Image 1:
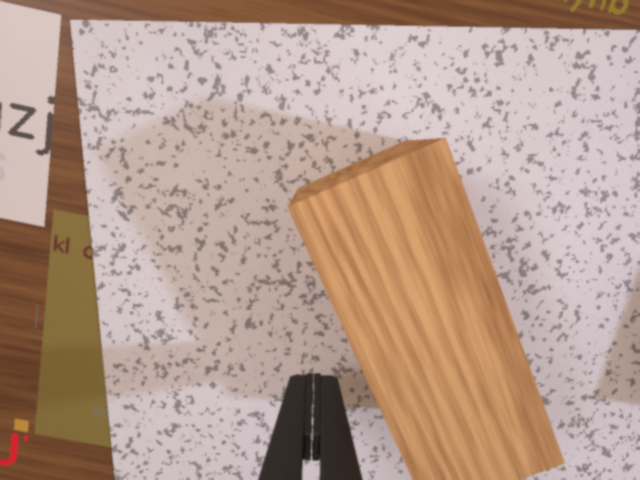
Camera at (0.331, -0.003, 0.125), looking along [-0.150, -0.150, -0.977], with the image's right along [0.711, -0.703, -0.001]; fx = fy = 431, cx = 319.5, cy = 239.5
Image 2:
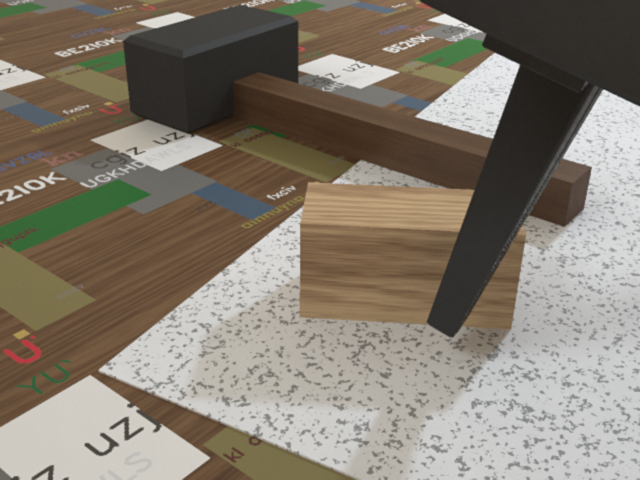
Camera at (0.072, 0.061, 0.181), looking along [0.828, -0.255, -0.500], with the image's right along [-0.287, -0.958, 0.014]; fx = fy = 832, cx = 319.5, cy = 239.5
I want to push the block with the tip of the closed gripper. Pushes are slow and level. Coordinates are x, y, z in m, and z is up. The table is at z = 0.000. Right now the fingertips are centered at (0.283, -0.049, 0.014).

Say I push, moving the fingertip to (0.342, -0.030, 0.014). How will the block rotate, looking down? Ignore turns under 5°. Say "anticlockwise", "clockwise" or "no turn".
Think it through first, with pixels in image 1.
The push goes from (313, 385) to (422, 190).
In image 1, it goes mostly up.
The center of mass is at (415, 309). Projected to the push's height, it's at (410, 300).
The push's line passes left of the center of mass.
Pushing up, left of the center of mass, turns it clockwise.
Answer: clockwise
